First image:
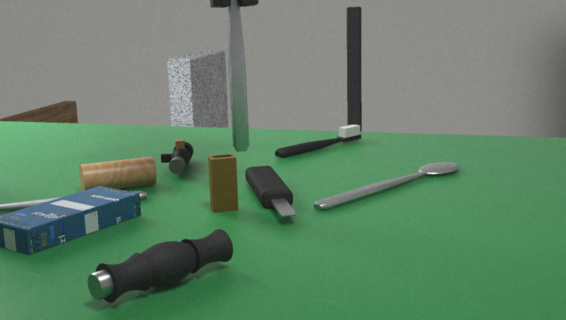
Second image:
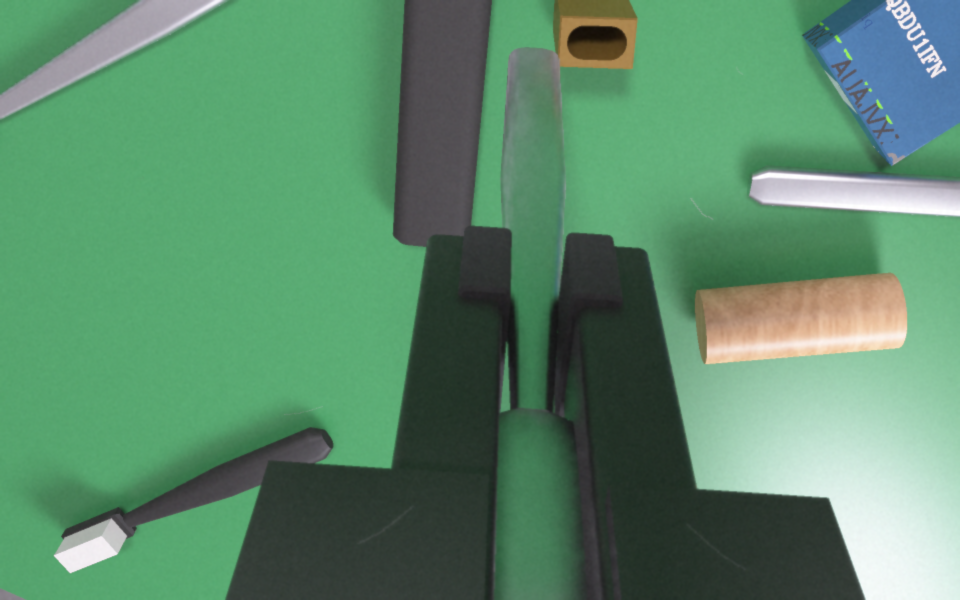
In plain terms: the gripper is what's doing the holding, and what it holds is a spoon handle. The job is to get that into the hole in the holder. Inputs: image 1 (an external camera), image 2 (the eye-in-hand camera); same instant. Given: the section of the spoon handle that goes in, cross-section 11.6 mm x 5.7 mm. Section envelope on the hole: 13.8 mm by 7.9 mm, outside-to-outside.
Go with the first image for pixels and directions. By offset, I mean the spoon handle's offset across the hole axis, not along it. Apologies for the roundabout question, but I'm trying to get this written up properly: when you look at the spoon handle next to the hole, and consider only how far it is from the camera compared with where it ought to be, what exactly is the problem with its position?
It's too far from the camera
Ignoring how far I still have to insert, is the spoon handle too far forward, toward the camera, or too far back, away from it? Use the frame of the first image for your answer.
It's too far back.
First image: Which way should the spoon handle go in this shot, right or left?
It should go left.
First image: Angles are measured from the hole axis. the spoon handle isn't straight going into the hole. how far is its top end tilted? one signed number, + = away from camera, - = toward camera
+6°
